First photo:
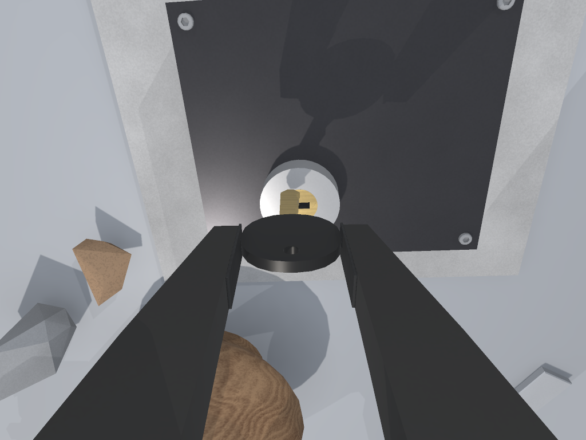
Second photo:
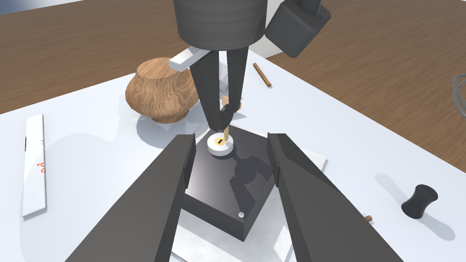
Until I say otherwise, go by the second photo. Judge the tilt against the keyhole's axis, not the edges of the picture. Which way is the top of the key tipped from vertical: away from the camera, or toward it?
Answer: toward

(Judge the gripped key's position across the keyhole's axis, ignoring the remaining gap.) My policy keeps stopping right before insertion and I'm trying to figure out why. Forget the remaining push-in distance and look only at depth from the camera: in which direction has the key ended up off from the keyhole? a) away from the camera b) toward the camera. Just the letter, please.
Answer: b

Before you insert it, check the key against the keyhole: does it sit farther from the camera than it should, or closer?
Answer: Closer

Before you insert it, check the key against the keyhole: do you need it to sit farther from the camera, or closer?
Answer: Farther

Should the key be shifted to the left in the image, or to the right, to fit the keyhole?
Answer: It should be shifted to the left.

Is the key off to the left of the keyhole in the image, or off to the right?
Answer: It's off to the right.
